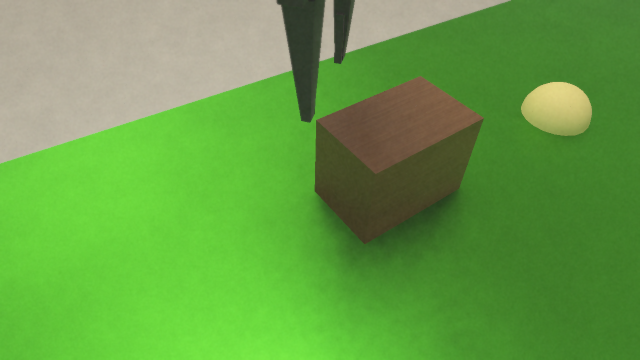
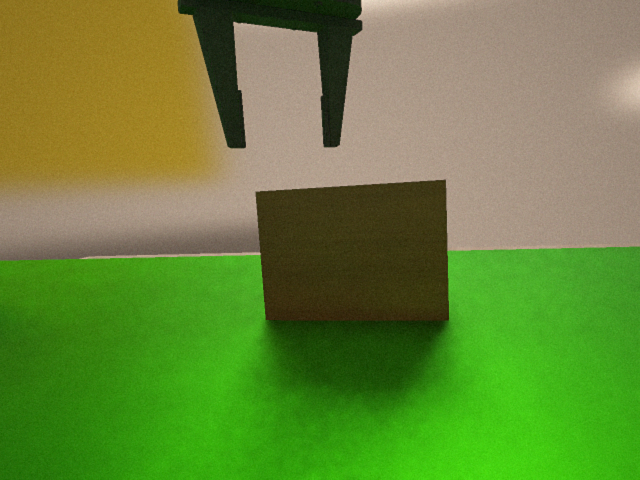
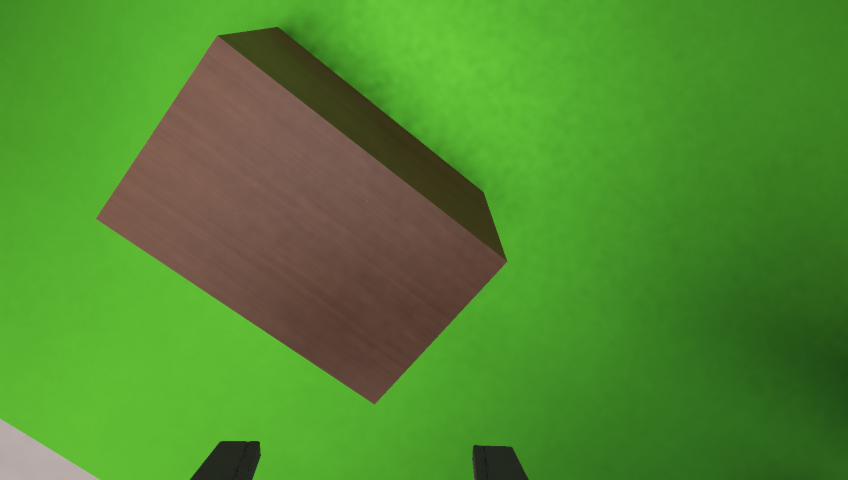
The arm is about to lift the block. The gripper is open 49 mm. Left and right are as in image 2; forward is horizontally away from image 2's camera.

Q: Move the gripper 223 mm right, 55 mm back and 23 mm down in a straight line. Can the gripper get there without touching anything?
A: Yes
